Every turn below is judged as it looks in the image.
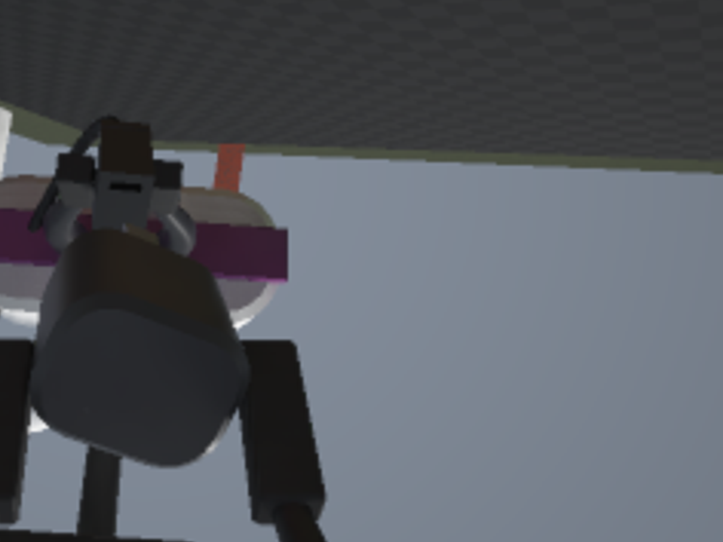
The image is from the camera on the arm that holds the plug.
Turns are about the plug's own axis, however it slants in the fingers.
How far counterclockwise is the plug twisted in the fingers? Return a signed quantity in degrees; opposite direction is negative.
-23
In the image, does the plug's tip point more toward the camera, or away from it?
away
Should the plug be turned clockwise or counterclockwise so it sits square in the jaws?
counterclockwise
